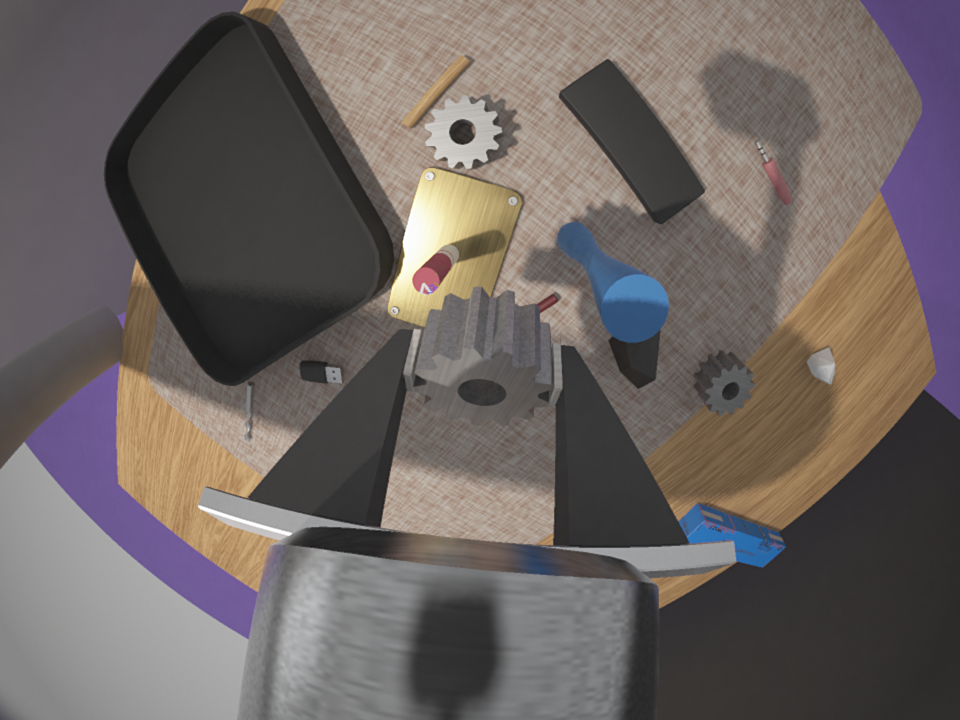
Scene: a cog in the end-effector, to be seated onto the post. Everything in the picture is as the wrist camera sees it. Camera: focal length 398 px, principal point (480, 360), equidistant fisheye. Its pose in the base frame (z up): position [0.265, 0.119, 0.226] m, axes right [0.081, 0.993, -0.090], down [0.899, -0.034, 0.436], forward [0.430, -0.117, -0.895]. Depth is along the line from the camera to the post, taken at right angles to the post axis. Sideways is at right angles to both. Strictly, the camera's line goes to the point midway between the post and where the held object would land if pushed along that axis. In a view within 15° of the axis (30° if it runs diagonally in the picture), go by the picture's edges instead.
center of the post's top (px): (425, 281)
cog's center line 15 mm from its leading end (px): (483, 372)
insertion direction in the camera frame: [0.09, -0.44, 0.90]
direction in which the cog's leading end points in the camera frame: [0.09, -0.79, 0.61]
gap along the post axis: 48.8 mm
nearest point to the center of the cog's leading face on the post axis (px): (392, 320)
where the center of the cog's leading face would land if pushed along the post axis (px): (496, 290)
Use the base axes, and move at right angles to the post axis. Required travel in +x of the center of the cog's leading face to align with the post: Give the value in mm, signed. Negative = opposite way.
-5.9
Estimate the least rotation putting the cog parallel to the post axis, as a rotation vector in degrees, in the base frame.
[-3, -26, 0]
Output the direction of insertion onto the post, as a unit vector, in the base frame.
[0.00, 0.00, -1.00]
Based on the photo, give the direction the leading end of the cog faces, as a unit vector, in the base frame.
[-0.44, 0.04, -0.90]
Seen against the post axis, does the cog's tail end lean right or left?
right
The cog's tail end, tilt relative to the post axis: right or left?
right
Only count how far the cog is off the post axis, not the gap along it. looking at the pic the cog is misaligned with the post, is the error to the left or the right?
to the right
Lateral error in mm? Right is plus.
28.5 mm
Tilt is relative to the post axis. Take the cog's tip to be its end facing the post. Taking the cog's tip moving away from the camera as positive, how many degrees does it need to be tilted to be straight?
24°
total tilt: 26°
